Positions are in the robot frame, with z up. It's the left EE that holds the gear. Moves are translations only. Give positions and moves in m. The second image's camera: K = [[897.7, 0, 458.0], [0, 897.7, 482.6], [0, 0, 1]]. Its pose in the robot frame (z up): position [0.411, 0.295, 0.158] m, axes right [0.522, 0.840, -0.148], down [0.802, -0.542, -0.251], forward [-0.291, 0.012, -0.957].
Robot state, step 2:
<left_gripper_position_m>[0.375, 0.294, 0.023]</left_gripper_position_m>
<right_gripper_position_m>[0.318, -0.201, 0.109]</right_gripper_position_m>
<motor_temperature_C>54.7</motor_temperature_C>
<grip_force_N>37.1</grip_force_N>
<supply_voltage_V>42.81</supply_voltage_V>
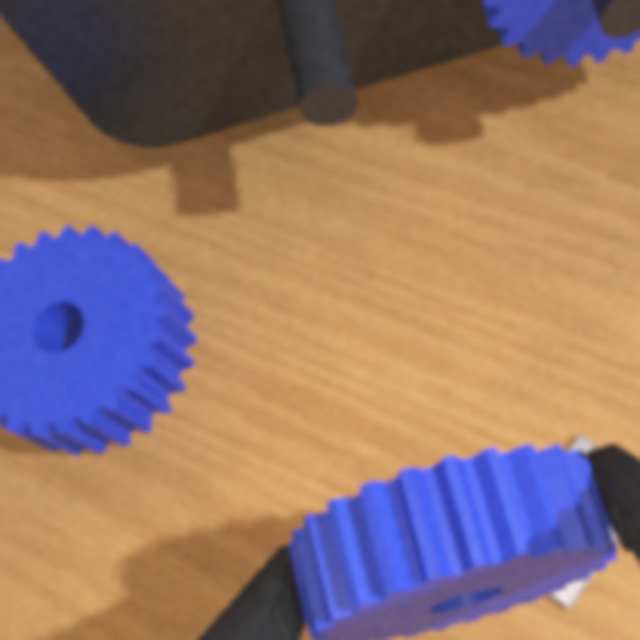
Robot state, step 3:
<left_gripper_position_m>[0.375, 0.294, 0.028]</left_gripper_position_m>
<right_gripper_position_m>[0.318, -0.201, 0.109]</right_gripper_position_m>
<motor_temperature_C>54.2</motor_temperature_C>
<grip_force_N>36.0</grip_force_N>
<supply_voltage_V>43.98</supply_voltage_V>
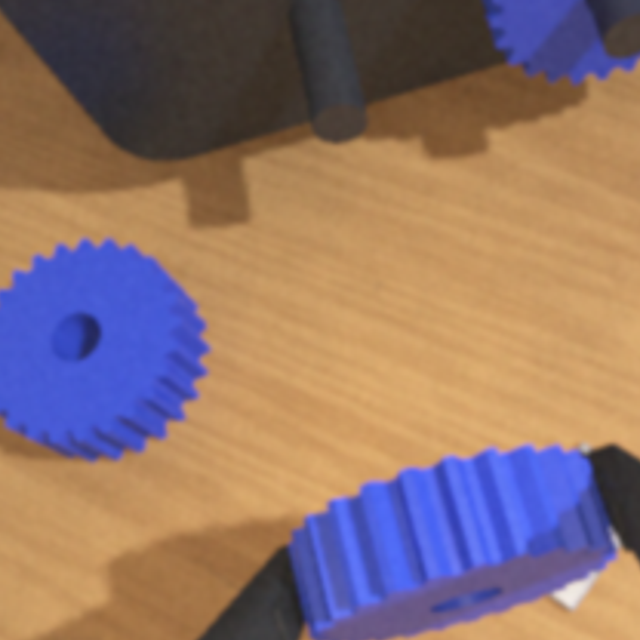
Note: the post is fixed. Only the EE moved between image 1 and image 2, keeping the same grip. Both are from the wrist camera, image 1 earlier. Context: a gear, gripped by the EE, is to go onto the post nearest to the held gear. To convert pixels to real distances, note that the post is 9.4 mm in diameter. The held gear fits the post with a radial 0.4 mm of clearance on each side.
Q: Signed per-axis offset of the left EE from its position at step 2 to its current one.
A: [0.000, 0.000, 0.005]
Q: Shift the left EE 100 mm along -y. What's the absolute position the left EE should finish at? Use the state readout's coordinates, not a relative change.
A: [0.375, 0.194, 0.028]
